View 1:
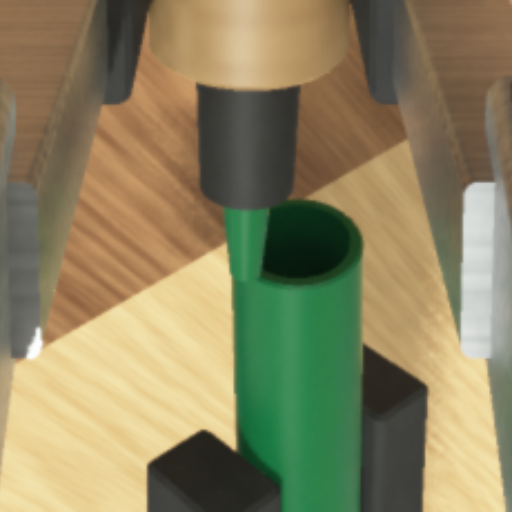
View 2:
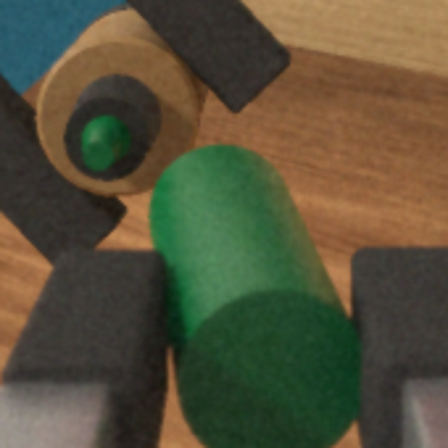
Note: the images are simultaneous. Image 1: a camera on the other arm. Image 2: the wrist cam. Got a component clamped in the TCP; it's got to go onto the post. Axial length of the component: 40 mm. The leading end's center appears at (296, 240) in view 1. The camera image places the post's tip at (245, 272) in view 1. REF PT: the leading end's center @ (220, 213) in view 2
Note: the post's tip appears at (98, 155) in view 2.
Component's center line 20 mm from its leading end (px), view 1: (298, 399)
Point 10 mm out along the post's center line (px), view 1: (243, 370)
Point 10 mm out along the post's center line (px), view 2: (87, 176)
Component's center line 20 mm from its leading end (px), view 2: (242, 284)
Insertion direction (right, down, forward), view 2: [-0.04, -0.13, 0.99]
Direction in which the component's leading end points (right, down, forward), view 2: [-0.15, -0.20, 0.97]
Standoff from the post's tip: 3.8 mm
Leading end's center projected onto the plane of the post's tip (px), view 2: (220, 204)
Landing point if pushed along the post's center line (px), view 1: (297, 205)
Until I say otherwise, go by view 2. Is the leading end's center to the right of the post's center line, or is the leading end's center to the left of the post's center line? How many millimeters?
11.3 mm right
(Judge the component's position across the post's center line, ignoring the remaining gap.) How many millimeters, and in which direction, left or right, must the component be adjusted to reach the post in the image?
11.3 mm, left
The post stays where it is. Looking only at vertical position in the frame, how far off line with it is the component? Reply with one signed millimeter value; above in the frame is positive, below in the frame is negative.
-4.7 mm
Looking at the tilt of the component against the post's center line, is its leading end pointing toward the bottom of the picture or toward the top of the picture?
Up
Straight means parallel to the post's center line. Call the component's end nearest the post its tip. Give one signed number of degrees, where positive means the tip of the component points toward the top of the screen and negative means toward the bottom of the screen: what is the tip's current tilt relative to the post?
4
